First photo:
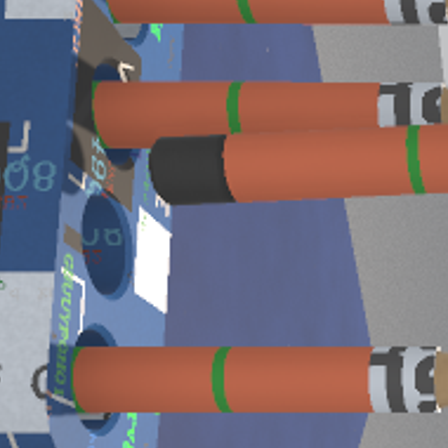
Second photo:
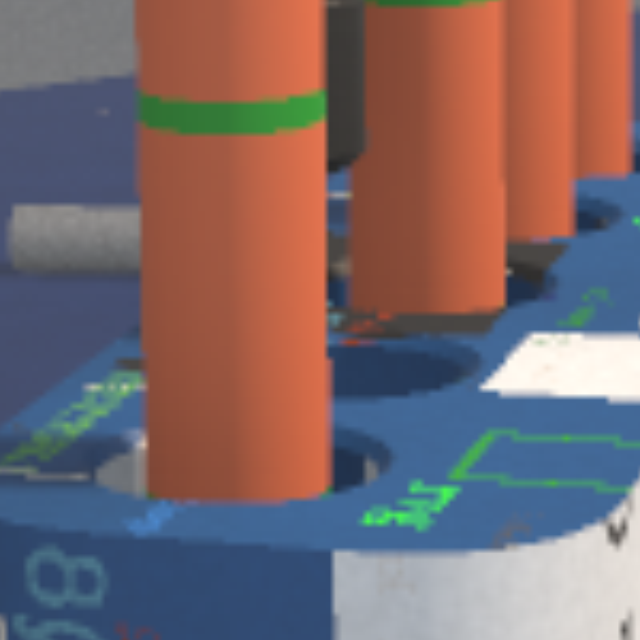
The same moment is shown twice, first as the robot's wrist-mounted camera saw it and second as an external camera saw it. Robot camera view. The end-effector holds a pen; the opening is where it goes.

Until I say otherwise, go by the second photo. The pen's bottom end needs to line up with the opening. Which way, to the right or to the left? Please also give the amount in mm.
right, 3.0 mm
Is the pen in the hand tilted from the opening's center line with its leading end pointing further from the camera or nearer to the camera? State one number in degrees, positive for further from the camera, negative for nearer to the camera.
-3
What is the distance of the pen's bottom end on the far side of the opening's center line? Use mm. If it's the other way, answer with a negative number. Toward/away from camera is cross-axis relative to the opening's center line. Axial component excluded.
10.2
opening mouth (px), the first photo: (108, 245)
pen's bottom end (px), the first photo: (160, 172)
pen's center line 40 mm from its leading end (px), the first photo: (434, 159)
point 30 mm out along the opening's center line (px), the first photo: (310, 245)
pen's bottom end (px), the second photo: (285, 166)
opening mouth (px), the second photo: (340, 363)
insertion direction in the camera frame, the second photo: [0.01, 0.98, 0.17]
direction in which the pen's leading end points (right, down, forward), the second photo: [0.02, 0.99, 0.13]
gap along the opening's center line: 9.5 mm
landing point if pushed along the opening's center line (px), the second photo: (288, 321)
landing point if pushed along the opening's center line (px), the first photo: (94, 172)
